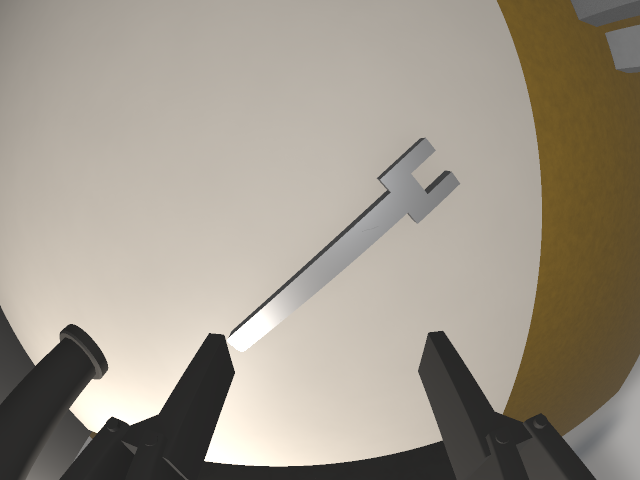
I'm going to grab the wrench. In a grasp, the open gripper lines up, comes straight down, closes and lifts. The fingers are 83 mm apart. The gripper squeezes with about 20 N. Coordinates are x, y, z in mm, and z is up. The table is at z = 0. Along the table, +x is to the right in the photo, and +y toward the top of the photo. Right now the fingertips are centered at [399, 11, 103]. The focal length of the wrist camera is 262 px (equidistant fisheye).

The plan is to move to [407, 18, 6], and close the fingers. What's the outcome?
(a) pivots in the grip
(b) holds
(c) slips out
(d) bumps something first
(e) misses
c

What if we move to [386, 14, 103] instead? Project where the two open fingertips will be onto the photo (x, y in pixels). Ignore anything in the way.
[201, 346] and [394, 350]

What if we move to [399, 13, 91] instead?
[236, 335] and [416, 333]
